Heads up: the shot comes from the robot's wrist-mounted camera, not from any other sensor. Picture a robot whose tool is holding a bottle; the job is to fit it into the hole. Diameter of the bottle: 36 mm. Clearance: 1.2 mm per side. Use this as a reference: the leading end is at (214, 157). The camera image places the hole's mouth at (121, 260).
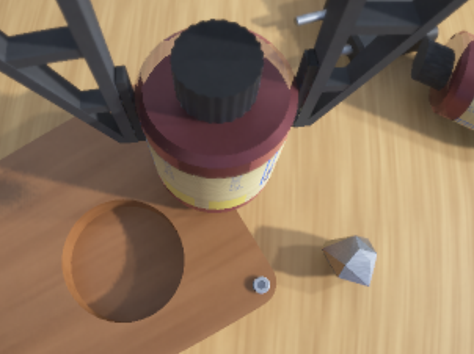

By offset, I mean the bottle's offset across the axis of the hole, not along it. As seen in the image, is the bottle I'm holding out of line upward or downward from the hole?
upward
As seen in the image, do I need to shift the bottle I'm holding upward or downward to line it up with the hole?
downward
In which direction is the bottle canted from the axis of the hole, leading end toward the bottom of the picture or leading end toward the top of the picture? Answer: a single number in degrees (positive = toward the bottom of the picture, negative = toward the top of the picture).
0
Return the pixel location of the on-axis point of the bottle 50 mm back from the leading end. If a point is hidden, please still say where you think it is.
(216, 79)
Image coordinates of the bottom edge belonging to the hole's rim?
(120, 322)
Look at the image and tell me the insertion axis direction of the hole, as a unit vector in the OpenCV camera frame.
[0.08, 0.27, 0.96]
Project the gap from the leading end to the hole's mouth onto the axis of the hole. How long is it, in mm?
Can't tell exactly from nearly end-on: probably 0 to 8 mm. A side view would help.
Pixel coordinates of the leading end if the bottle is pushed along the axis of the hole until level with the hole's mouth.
(214, 160)
